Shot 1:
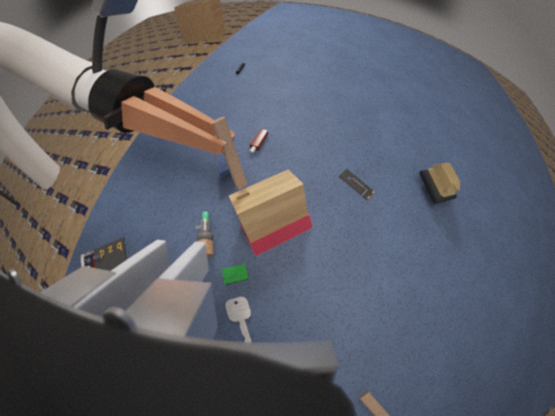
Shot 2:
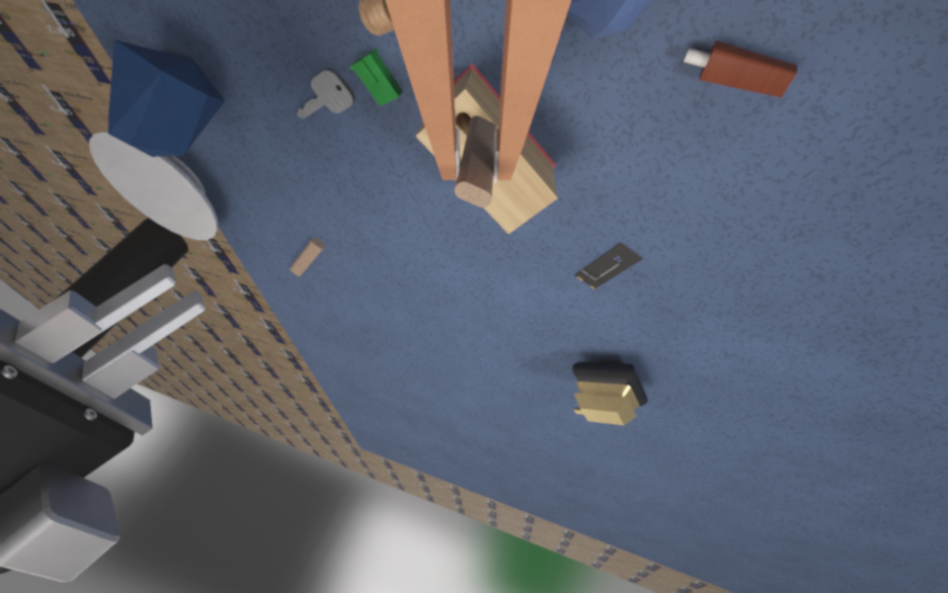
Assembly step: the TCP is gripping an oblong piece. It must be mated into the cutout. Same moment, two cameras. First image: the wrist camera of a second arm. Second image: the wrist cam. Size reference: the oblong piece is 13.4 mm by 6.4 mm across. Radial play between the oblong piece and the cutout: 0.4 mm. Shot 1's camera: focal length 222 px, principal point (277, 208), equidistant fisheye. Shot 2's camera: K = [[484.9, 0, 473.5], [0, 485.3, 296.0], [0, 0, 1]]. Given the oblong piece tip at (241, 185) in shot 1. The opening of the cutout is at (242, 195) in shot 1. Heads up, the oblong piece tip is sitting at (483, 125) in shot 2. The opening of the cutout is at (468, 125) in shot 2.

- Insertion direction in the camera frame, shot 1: [0.20, 0.72, 0.67]
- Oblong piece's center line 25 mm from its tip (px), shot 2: (480, 144)
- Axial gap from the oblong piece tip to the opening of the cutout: 6.9 mm
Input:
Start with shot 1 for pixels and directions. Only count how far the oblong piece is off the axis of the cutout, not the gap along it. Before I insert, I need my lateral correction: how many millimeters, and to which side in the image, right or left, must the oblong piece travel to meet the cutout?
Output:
2.7 mm, left
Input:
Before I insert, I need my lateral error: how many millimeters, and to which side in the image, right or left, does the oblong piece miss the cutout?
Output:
2.7 mm, right
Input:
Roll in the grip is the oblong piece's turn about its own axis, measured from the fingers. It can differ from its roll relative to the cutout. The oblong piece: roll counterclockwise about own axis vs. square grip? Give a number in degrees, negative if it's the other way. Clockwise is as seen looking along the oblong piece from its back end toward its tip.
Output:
-24
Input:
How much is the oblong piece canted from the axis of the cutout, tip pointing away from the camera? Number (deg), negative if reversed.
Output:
0
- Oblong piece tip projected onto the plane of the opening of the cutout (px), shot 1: (243, 190)
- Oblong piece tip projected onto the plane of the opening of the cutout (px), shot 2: (484, 121)
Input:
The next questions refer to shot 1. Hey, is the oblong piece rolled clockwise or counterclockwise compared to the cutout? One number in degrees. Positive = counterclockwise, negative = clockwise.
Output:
23
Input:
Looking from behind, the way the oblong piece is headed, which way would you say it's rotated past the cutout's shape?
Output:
Counterclockwise.
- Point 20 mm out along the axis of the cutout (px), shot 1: (237, 180)
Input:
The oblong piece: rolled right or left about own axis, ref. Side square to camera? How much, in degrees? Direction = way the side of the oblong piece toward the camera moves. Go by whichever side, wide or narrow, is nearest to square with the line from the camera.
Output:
Unclear from this view: probably between 20° right and 51° right. A closer look or another angle would help.
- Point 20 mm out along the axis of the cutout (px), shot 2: (464, 140)
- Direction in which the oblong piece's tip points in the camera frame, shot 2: [0.06, -0.60, 0.80]
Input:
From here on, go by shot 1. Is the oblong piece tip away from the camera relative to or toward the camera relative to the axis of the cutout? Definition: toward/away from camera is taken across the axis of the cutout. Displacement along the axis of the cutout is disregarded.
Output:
Away
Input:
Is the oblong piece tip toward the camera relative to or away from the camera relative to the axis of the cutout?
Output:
Away
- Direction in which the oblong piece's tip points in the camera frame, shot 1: [0.19, 0.72, 0.66]
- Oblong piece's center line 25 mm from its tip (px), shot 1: (234, 165)
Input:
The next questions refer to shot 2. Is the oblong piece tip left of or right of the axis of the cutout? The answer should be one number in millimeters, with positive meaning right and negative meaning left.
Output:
7.0
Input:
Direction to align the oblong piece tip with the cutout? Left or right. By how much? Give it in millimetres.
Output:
7.0 mm left
